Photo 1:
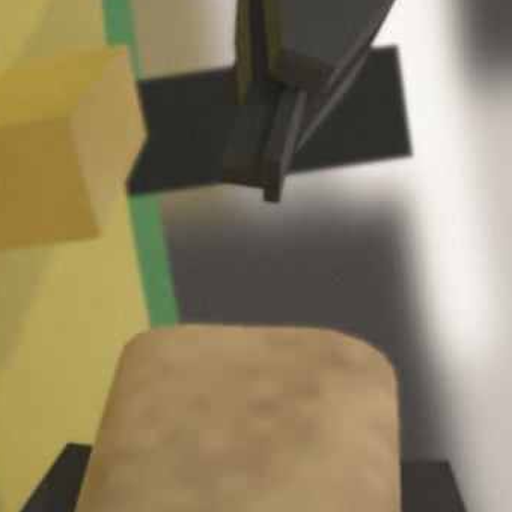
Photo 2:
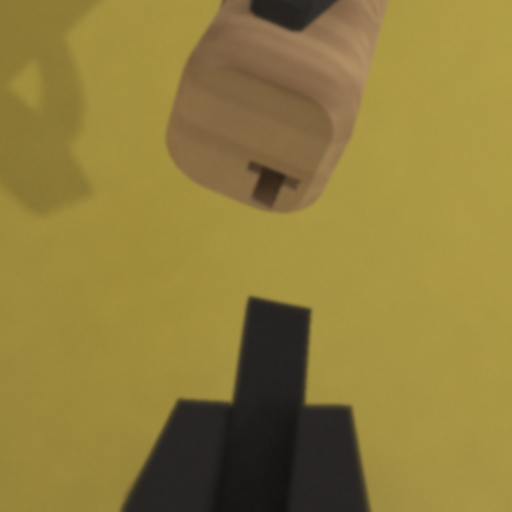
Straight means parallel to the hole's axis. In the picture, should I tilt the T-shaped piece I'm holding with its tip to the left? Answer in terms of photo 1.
No
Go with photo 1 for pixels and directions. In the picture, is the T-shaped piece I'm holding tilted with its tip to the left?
Yes
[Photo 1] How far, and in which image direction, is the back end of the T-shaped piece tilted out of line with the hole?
3° to the right
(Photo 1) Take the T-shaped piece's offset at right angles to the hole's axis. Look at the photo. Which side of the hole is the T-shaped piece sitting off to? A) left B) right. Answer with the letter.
B
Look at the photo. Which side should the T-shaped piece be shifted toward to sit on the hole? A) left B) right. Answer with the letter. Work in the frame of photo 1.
A
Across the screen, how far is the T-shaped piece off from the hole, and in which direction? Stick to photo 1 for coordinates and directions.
2 mm to the right
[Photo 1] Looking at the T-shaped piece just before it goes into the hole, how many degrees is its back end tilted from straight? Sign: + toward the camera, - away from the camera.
+8°
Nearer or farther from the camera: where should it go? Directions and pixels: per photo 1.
farther
